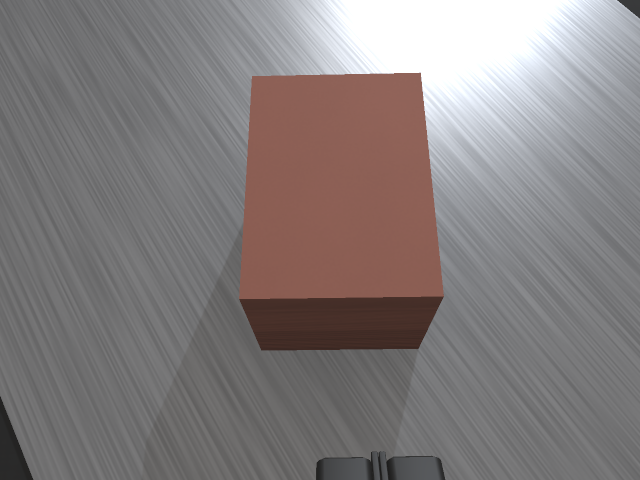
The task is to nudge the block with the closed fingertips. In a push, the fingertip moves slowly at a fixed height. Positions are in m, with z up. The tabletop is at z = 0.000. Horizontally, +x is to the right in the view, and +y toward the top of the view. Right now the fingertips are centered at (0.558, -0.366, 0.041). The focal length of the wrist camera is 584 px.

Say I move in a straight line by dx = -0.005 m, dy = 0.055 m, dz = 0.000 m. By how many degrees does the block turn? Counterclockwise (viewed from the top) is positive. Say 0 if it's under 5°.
0

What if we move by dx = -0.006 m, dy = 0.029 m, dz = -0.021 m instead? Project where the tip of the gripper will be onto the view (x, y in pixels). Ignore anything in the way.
(345, 372)

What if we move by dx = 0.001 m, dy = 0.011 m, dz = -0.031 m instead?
(372, 442)
